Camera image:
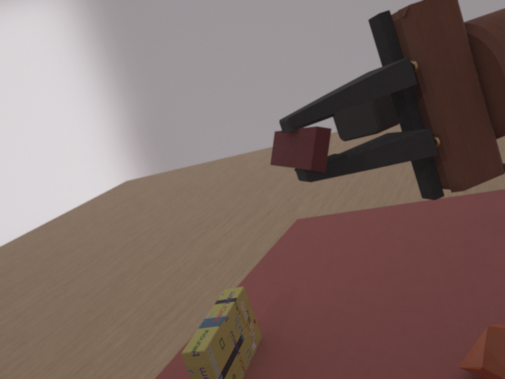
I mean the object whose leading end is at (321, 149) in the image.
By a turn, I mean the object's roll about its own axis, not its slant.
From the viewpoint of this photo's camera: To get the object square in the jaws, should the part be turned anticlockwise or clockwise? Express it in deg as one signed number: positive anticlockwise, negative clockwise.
+27
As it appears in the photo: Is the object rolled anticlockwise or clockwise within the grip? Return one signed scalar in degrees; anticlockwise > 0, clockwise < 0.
-27
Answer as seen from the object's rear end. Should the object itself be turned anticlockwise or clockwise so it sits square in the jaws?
Clockwise
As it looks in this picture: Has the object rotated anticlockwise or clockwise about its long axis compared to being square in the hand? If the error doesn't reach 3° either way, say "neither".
Clockwise
